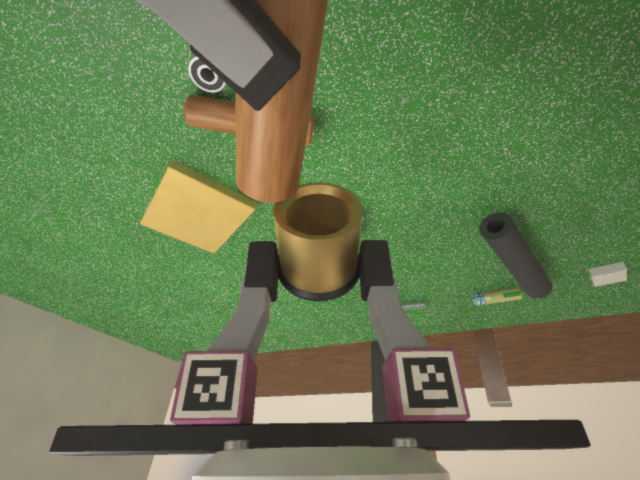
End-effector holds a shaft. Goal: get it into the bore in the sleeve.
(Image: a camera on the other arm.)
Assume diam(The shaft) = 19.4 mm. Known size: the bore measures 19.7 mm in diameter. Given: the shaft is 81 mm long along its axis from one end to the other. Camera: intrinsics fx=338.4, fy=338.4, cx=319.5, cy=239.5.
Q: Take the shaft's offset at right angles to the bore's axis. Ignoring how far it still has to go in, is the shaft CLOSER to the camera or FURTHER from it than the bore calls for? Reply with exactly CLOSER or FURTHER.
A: FURTHER
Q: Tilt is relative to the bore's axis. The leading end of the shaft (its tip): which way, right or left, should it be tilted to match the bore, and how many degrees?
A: Right, 10°
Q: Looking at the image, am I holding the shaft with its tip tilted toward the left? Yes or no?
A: Yes
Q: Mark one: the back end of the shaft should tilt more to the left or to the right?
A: left
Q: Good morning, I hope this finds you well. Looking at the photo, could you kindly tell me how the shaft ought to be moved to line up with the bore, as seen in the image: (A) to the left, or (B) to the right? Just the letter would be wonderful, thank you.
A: B
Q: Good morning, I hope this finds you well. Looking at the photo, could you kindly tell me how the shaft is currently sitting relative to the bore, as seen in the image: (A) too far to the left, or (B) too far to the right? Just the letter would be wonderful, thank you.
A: A
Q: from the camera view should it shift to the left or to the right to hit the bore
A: to the right
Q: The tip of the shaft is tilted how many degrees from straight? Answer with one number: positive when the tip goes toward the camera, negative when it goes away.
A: -2°
